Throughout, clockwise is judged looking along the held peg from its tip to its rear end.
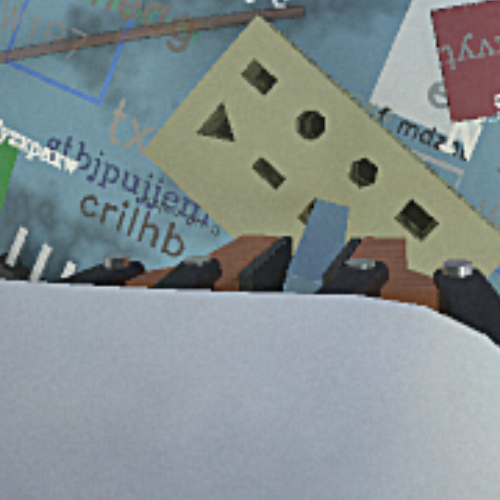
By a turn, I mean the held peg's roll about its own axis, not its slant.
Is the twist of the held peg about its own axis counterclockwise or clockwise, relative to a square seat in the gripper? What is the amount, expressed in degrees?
counterclockwise, 16°
